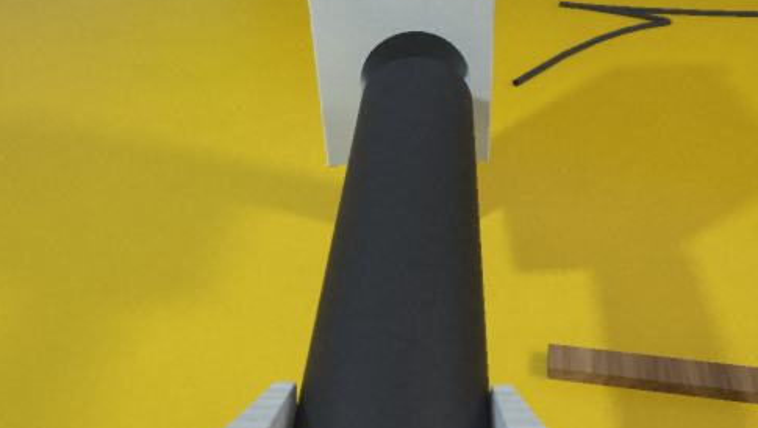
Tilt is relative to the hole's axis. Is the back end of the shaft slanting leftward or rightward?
It slants leftward.
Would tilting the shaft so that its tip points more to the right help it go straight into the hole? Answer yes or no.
no
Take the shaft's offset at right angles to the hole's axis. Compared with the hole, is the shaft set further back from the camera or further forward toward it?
Further back
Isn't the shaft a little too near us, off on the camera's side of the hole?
No
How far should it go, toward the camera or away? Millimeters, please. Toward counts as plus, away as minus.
+2.3 mm
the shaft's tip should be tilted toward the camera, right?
no
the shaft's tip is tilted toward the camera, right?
yes
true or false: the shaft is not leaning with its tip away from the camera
true
